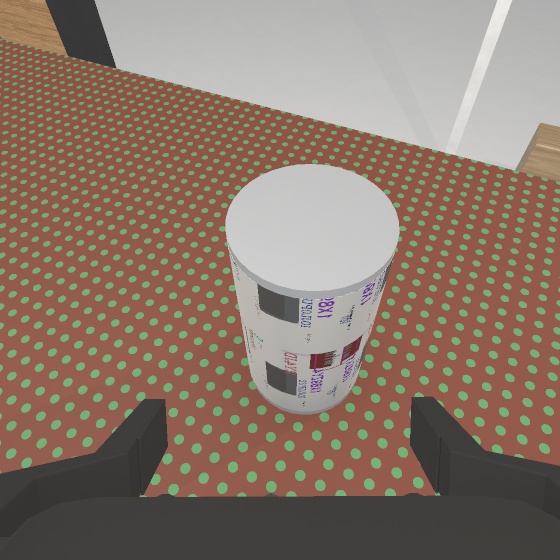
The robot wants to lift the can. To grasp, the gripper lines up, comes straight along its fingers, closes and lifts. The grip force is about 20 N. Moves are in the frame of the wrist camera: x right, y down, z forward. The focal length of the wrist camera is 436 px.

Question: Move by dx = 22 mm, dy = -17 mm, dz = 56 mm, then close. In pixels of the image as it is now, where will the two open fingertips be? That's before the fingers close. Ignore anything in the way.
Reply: (255, 335) and (422, 333)

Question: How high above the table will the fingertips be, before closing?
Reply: 86 mm

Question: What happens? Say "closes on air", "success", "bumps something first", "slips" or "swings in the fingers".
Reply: slips

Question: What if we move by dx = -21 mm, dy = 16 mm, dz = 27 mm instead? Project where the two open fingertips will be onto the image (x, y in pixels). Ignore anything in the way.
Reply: (126, 444) and (325, 443)

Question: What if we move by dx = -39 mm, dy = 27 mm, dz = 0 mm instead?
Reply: (27, 520) and (270, 519)

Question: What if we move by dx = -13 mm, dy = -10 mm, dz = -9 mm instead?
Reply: (106, 396) and (369, 394)

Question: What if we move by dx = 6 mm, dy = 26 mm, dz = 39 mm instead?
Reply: (210, 458) and (394, 457)

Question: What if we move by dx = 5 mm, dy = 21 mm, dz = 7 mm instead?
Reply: (191, 484) and (421, 483)

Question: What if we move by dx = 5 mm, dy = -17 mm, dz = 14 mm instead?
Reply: (194, 353) and (413, 351)

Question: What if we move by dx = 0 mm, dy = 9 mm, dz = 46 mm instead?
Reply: (197, 407) and (374, 406)

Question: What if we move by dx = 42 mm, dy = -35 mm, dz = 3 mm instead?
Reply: (317, 296) and (556, 294)
